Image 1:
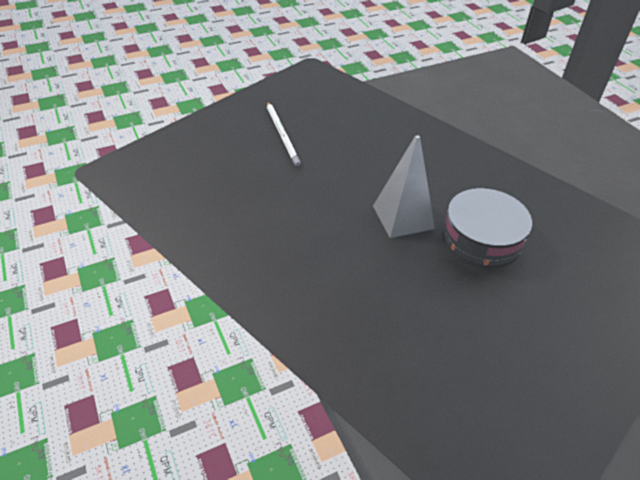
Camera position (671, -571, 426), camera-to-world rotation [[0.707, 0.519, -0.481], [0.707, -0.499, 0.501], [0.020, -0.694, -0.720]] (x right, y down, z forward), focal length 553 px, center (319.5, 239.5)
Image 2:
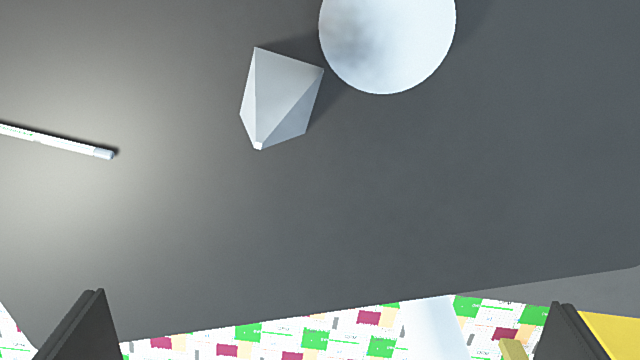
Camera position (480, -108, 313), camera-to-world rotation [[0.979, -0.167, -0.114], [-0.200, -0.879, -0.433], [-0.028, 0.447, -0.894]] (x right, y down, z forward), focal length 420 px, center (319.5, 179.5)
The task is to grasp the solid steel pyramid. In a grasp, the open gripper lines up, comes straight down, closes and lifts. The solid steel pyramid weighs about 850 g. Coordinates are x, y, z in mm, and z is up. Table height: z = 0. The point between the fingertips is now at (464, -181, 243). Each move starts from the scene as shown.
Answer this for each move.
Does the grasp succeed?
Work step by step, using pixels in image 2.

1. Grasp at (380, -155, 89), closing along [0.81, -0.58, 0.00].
Open fingertips: (84, 65) and (254, 136)
Their height above the table: 89 mm
Way in: a finger hits the solid steel pyramid at (255, 141).
Answer: No

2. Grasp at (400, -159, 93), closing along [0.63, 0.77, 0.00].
Open fingertips: (176, 175) and (240, 21)
Their height above the table: 93 mm
Way in: clear.
Between the pads: nothing. They close 17 mm to the side of it.
Answer: No
